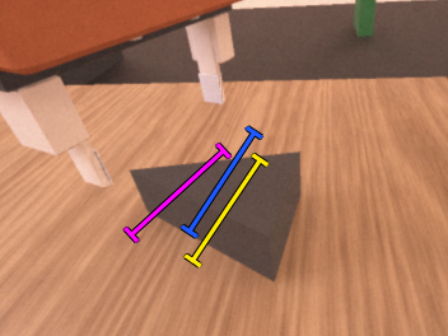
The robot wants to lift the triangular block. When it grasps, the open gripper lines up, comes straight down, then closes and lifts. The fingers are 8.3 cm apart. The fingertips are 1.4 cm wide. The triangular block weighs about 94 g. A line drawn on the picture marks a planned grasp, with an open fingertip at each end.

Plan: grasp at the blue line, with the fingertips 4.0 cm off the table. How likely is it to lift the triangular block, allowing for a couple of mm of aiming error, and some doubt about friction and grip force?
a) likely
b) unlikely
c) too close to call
b
